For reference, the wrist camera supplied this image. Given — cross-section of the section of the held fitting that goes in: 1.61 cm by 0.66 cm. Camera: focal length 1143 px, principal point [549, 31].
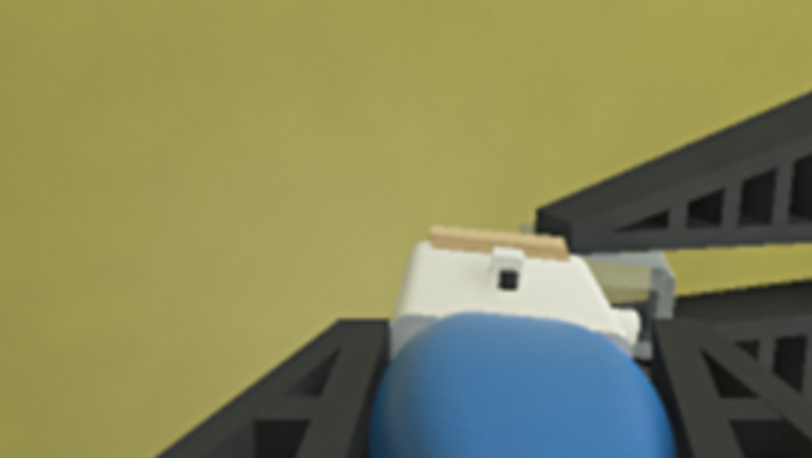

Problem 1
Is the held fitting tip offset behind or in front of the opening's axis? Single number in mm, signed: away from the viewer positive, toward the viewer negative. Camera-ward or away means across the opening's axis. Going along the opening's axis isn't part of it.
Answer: -11.8

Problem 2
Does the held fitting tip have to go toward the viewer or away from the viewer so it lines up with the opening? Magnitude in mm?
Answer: 11.8 mm away

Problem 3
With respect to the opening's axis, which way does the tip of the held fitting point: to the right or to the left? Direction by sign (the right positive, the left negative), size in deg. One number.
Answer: -3.2

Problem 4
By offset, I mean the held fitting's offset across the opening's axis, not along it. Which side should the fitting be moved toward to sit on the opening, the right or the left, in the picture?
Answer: right

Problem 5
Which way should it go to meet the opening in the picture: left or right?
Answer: Right

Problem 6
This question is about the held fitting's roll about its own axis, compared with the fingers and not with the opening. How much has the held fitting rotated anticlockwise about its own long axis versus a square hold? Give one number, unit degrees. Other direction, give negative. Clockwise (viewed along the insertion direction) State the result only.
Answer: -6.3
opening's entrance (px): [594, 311]
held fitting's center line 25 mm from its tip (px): [503, 321]
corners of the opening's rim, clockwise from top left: [534, 280], [658, 290], [653, 343], [529, 333]
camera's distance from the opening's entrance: 15.8 cm
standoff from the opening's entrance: 11.4 mm
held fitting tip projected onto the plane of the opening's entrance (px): [495, 234]
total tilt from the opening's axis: 3.2 degrees
